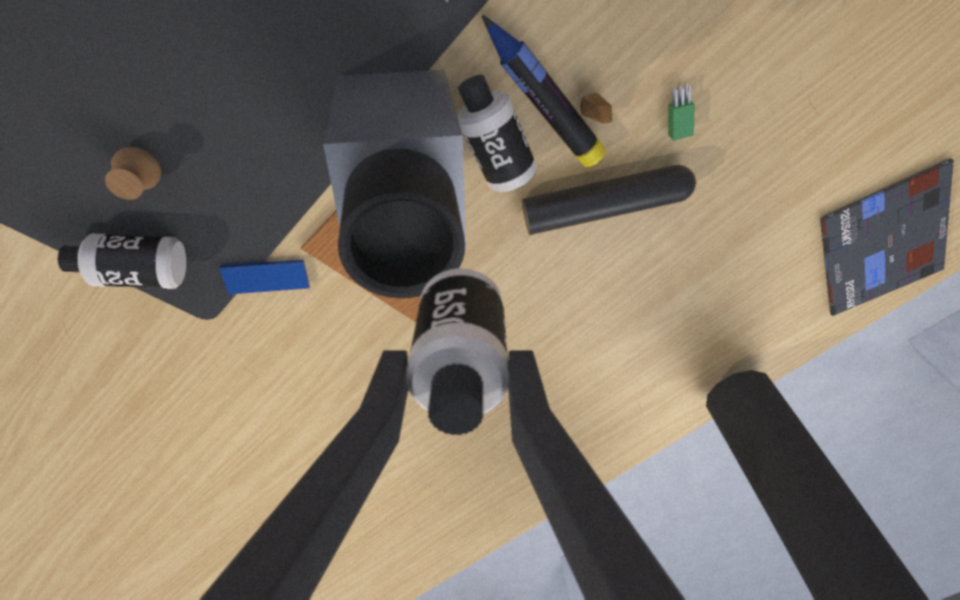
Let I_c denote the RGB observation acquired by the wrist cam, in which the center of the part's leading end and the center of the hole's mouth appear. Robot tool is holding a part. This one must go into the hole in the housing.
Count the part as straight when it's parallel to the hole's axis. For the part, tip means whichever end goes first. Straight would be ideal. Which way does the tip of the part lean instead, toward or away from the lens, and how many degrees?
Away from the lens, 10°
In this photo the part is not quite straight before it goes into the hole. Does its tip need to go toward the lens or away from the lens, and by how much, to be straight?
Toward the lens, 10°
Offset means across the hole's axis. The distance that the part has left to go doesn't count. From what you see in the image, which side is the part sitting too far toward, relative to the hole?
The right
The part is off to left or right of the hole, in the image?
Right
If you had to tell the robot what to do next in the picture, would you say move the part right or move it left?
I'd say move it left.
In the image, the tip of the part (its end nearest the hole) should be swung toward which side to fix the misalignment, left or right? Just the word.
left
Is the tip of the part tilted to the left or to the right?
The tip is tilted to the right.
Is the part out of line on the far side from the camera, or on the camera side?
On the far side from the camera, 9.0 mm.
